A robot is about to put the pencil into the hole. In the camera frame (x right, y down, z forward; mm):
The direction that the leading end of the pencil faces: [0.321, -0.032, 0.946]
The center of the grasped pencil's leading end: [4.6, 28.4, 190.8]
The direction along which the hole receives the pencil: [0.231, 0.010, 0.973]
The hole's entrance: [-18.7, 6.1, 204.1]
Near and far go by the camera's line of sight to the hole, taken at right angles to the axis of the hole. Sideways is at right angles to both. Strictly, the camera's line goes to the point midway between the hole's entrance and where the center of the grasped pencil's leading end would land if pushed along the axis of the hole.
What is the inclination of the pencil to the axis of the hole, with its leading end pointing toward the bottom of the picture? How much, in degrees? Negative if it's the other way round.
-1
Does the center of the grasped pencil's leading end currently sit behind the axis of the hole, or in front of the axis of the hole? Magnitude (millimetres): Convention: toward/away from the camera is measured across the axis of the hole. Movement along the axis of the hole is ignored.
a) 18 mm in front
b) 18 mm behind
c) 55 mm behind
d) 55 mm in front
a
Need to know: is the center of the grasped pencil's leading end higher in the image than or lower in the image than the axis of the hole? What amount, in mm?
lower, 29 mm
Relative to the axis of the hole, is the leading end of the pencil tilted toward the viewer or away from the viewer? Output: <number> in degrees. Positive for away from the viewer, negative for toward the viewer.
-6
